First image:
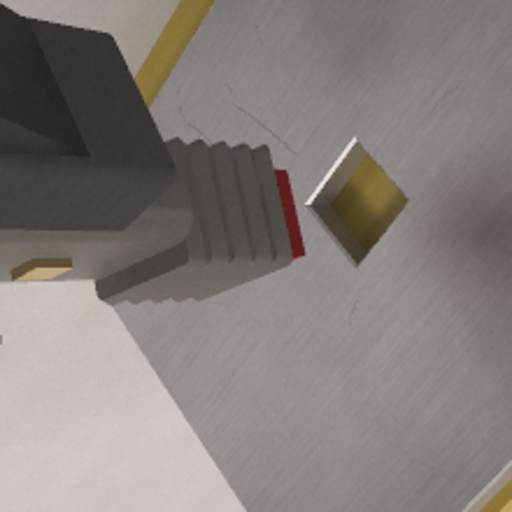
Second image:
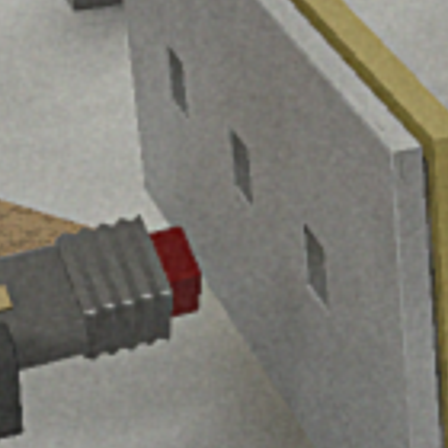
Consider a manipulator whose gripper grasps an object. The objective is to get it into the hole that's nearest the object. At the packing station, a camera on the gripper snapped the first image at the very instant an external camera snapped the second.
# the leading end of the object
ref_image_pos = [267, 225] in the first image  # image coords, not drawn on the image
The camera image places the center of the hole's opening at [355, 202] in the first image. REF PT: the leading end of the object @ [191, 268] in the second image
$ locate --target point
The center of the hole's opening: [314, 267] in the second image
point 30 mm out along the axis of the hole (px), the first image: [194, 195]
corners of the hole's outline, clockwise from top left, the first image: [354, 140], [406, 200], [355, 265], [307, 204]
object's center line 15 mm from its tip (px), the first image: [171, 224]
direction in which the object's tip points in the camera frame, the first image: [0.66, -0.03, 0.75]
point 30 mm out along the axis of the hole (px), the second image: [140, 304]
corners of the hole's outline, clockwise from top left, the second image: [301, 221], [323, 249], [328, 313], [306, 284]
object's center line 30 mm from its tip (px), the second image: [12, 313]
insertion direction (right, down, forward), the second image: [0.93, -0.20, 0.32]
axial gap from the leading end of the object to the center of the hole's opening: 21.0 mm
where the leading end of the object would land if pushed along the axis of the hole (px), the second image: [313, 242]
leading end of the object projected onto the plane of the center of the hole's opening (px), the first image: [374, 228]
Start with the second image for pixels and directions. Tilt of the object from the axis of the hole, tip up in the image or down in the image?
up
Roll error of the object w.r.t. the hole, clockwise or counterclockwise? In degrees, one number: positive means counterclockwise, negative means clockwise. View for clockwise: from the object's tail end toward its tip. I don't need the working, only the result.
-29.1
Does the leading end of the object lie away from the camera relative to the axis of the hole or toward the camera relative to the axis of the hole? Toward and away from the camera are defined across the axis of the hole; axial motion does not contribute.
toward
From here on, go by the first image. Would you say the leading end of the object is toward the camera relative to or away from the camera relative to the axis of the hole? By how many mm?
toward, 3.4 mm
